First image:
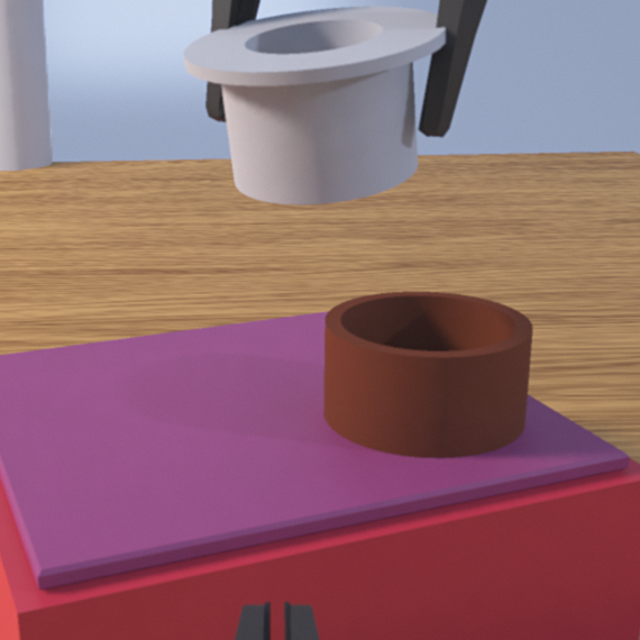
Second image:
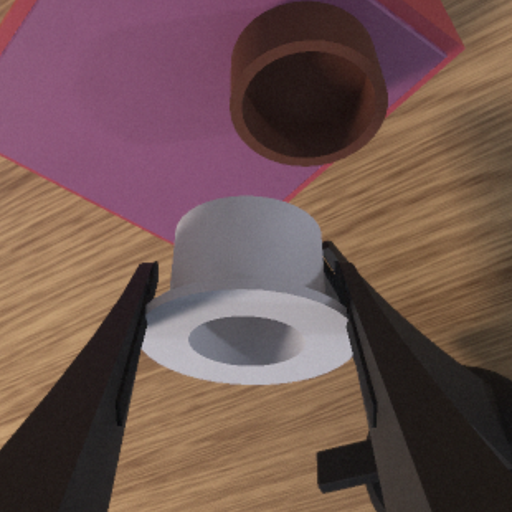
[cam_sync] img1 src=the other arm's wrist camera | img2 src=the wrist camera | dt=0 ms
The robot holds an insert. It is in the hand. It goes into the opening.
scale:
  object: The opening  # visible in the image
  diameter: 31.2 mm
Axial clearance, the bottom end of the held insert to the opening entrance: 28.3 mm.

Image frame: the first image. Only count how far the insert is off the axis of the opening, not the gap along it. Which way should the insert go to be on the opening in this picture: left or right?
right

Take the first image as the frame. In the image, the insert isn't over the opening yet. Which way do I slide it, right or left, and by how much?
Right, 18 mm

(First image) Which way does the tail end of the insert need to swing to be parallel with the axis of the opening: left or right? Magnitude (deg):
5° right

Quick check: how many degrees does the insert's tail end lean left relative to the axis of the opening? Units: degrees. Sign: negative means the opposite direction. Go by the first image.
+5

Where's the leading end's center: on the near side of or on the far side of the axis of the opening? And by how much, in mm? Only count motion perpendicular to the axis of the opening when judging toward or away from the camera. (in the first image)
6 mm to the near side

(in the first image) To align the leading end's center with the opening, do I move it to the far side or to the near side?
far side

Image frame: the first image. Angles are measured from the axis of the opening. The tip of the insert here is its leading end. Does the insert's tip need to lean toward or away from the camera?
It needs to lean toward the camera.

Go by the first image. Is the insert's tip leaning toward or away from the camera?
It's leaning away from the camera.
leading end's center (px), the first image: (325, 170)
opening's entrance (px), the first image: (427, 321)
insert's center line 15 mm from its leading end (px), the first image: (317, 82)
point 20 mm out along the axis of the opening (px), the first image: (432, 212)
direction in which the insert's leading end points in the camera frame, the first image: [0.12, 0.88, 0.45]
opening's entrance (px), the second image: (308, 107)
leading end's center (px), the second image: (248, 238)
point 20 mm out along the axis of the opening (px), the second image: (316, 165)
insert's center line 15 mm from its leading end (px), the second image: (247, 305)
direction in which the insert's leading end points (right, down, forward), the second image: [0.04, -0.71, 0.70]
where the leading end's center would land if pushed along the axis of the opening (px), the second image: (247, 150)
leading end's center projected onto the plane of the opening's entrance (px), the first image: (323, 329)

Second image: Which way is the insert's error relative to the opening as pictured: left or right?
Left

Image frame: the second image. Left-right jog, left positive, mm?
-15 mm
